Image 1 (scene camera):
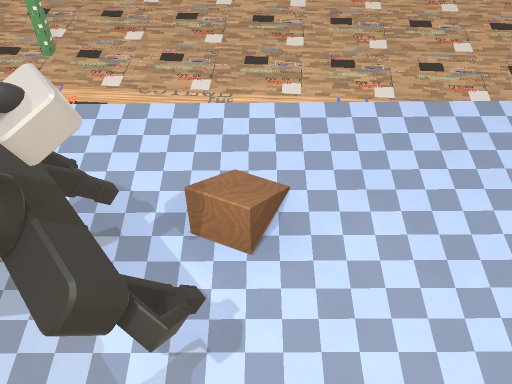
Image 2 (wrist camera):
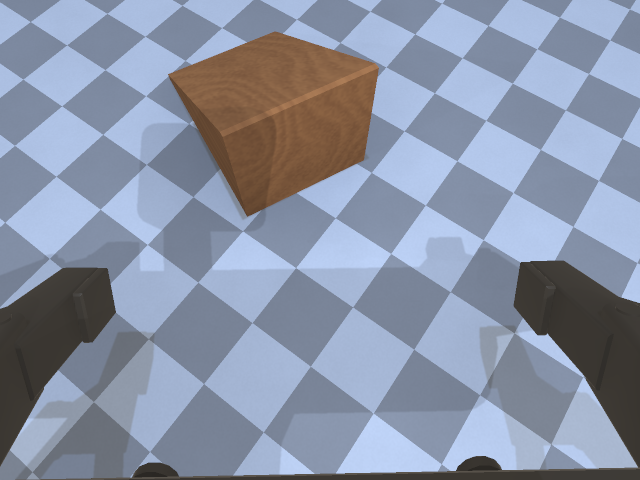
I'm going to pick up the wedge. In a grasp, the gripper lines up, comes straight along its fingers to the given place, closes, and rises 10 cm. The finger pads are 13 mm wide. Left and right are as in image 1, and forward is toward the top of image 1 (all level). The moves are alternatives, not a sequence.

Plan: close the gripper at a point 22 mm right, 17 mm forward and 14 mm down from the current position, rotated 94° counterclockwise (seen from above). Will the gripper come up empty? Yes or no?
Yes

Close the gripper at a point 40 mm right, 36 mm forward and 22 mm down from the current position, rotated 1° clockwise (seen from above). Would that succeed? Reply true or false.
false
